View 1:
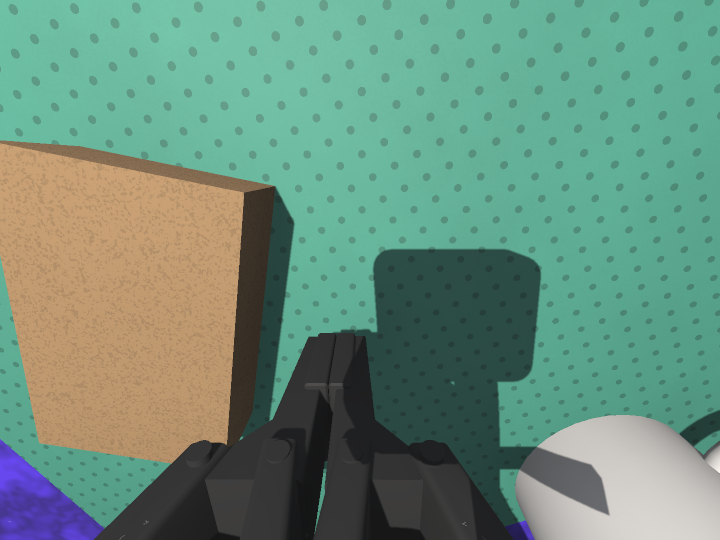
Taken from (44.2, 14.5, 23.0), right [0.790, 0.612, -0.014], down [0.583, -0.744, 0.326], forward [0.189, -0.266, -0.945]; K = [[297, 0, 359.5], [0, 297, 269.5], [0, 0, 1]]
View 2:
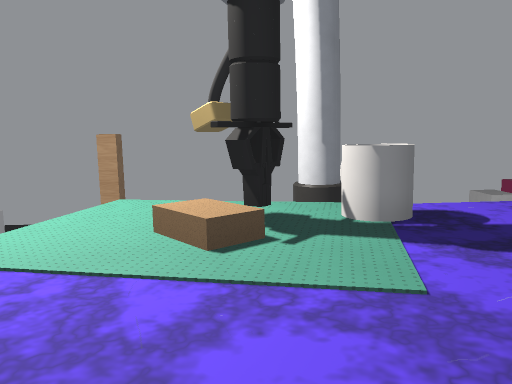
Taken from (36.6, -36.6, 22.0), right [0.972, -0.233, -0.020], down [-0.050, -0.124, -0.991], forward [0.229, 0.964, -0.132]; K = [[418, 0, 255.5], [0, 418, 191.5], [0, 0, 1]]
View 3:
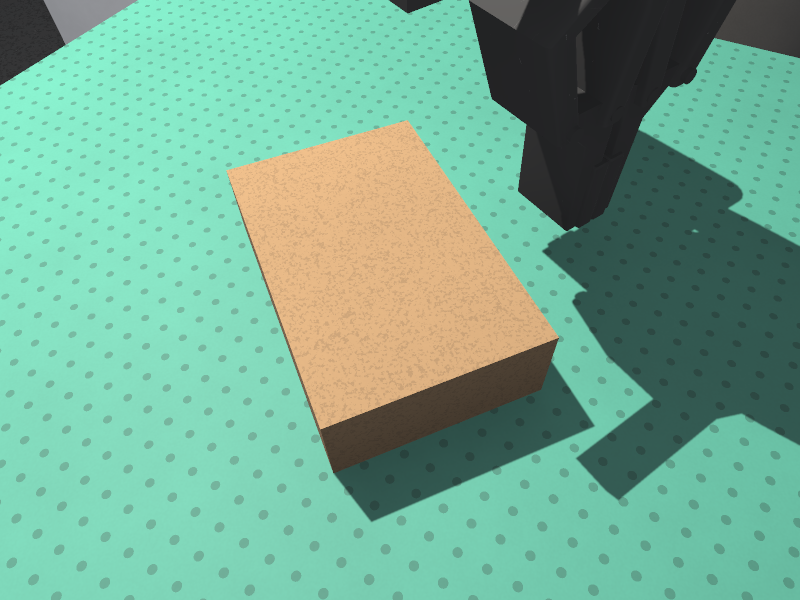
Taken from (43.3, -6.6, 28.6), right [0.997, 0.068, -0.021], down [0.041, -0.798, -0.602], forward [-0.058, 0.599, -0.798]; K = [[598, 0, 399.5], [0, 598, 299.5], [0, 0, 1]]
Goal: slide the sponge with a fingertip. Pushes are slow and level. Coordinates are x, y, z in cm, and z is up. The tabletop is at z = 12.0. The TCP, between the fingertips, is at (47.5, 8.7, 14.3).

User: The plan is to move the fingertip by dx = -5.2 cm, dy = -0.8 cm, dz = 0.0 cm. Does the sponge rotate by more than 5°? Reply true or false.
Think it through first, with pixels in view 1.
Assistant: The push goes from (338, 366) to (193, 298).
In view 1, it goes mostly left.
The center of mass is at (155, 316). Projected to the push's height, it's at (139, 328).
The push's line passes above the center of mass.
Pushing left, above the center of mass, turns it counterclockwise.
Answer: true
